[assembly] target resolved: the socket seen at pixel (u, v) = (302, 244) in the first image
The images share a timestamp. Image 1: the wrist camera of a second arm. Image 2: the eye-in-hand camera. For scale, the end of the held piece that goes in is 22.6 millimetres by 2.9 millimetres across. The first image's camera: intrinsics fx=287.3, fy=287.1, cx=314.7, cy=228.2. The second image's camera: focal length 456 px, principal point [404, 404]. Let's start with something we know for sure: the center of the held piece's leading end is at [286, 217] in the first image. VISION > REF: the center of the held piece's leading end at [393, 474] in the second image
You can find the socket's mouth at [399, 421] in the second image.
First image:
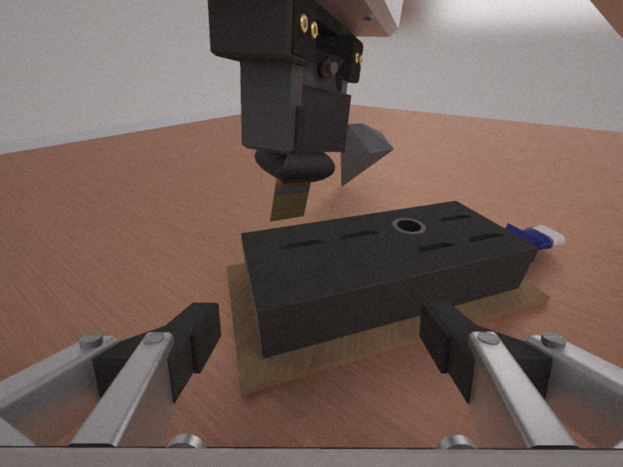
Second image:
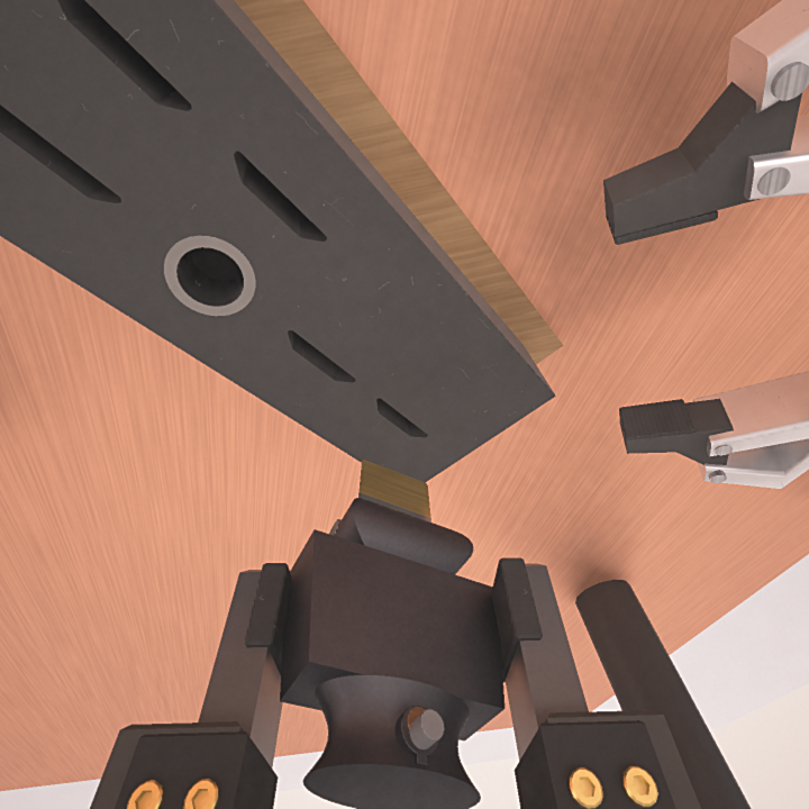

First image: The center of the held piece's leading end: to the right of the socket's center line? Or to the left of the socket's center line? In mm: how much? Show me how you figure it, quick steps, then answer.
Tip at [286, 217], socket at [302, 244]
Gap along the axis ≈ 11.8 mm
Pushed straight in, it lands at [287, 236]
Its miss has a component of 15.1 px to the left
Scale that way ≈ 1.83 px/mm
Offset = 15.1 / 1.83 = 8.3 mm
=> Left, 8.3 mm

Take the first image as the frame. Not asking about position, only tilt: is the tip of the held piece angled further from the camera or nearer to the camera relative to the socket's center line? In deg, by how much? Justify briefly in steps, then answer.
If it were straight, the held piece would be seen about 62° from end-on
It's seen about 65° from end-on
Its back end leans 65 - 62 = 3° further from the camera, so its tip points nearer to the camera
=> Nearer, 3°

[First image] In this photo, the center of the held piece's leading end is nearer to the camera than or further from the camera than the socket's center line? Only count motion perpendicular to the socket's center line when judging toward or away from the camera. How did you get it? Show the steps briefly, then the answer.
The first image: tip at [286, 217], socket at [302, 244]
The second image: tip at [393, 474], socket at [399, 421]
Let g be the gap along the axis, d the offset away from the first image's camera, and s the offset to the right in the first image
s ≈ -8.2 mm
In the first image it looks 14.3 mm out along the axis: 0.83 g + 0.55 d + 0.02 s = 14.3
In the second image it looks -5.4 mm across the axis (right is positive): -0.95 d - 0.31 s = -5.4
Solving: g = 11.9 mm, d = 8.4 mm
=> Further

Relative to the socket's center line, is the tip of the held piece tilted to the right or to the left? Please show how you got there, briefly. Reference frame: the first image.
Tip at [286, 217]
50 mm back along its center line: [302, 121]
If it were straight, that would be at [281, 120]
The difference has a component of 21.2 px to the right
At about 2.2 px/mm, that's 21.2 / 2.2 = 9.6 mm
Its back end leans asin(9.6 / 50) = 11° that way, so its tip points to the left
=> Left

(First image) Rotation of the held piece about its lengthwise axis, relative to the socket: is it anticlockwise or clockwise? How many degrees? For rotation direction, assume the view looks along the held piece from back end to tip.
Anticlockwise, 22°

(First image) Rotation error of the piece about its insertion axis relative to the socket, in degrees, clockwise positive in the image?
-22
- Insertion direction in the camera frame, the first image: [-0.01, 0.86, 0.51]
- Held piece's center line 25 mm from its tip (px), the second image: [393, 538]
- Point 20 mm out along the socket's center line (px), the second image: [410, 469]
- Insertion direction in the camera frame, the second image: [-0.15, -0.65, 0.75]
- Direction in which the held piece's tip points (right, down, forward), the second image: [-0.02, -0.53, 0.85]
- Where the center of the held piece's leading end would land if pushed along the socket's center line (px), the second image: [388, 447]

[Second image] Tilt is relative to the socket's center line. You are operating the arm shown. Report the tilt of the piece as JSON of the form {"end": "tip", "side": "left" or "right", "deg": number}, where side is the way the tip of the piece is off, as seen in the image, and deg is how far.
{"end": "tip", "side": "right", "deg": 6}

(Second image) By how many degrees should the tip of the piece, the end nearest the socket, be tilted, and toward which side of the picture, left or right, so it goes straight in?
6° to the left
